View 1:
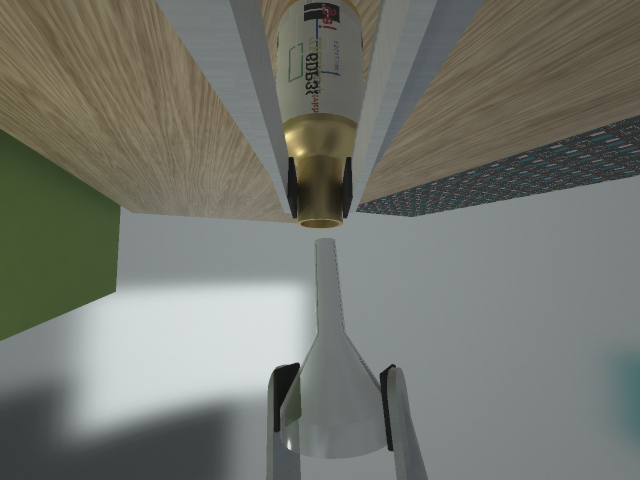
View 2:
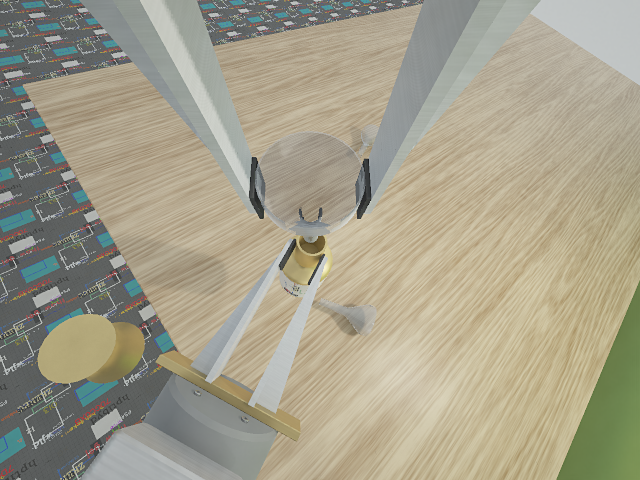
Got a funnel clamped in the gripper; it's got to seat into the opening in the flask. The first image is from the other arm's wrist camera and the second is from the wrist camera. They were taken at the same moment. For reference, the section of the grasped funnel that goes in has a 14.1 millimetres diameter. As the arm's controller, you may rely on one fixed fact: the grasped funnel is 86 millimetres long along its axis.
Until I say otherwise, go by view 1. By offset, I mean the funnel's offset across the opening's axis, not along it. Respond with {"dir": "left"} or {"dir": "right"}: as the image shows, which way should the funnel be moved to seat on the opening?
{"dir": "left"}
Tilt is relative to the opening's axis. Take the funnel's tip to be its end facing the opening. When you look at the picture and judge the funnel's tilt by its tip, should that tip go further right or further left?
The tip should go further right.
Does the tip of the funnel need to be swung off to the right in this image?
Yes.
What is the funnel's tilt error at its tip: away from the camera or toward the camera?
The tip is off by 8° away from the camera.
